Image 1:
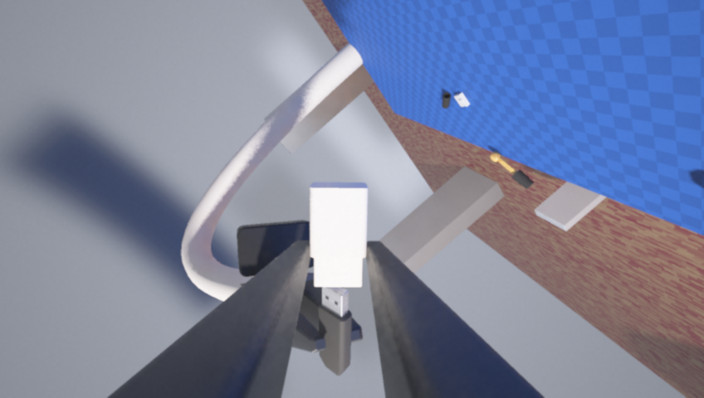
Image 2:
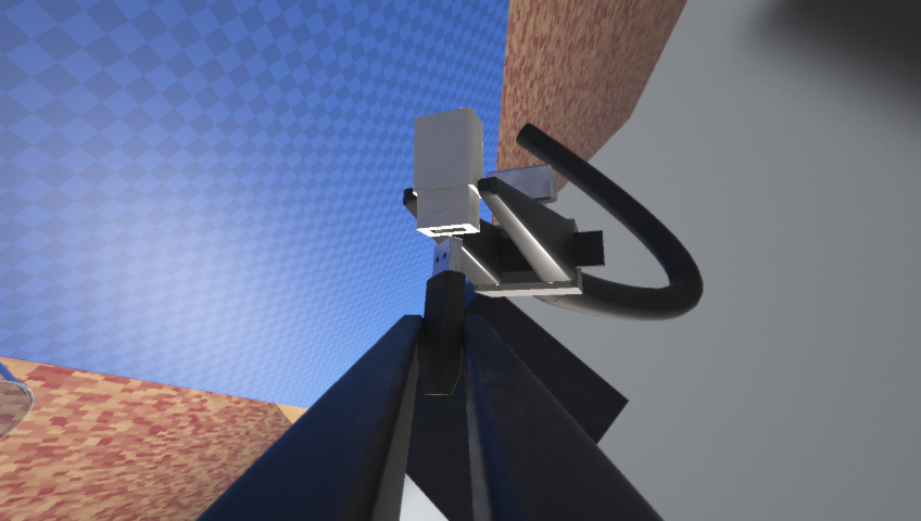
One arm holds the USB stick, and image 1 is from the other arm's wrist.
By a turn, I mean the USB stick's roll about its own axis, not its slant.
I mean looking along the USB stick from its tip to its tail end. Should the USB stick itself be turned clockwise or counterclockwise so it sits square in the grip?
Clockwise
